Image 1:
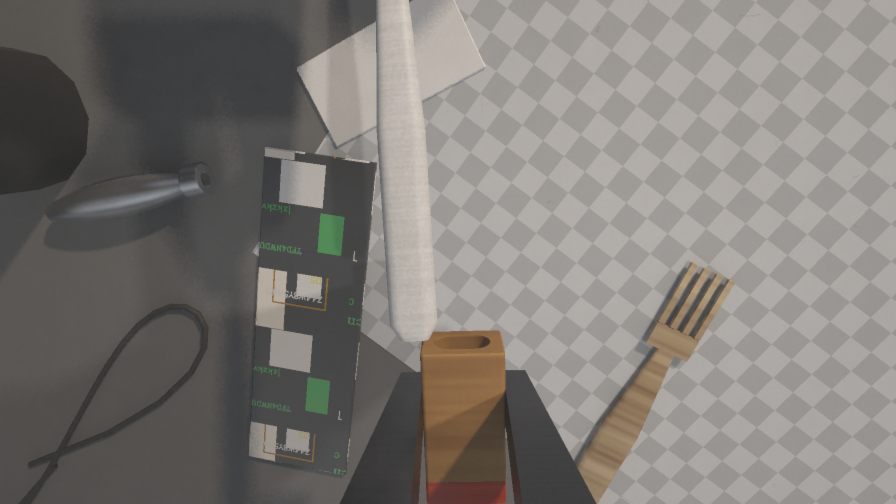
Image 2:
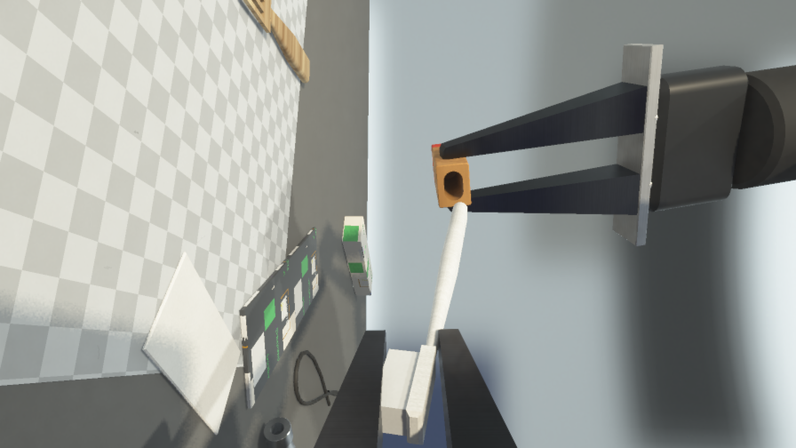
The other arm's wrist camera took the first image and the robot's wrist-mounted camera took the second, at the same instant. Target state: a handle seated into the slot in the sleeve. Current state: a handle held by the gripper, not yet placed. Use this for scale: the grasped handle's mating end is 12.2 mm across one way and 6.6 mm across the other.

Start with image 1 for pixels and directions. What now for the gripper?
Swing the handle's tail end 11° towards the camera, pivoting on its leading end. Roll it 5° counterclockwise, as seen from its tail end. Move the handle 12.1 mm right and 1.9 mm away from the camera. Then guide it straight in.

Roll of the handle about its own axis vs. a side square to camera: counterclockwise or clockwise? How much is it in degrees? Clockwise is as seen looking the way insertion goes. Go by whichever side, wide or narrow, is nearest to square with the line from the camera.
Clockwise, 10°

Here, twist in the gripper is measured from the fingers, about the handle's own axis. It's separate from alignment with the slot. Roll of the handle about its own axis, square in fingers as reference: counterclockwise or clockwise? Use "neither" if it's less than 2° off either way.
neither
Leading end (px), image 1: [414, 339]
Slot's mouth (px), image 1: [462, 341]
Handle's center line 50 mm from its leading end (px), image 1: [401, 141]
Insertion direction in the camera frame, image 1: [0.03, 0.97, 0.24]
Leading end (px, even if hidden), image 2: [460, 210]
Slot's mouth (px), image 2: [453, 186]
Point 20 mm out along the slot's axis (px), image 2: [457, 200]
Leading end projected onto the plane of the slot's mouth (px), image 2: [460, 209]
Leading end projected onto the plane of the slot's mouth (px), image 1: [415, 346]
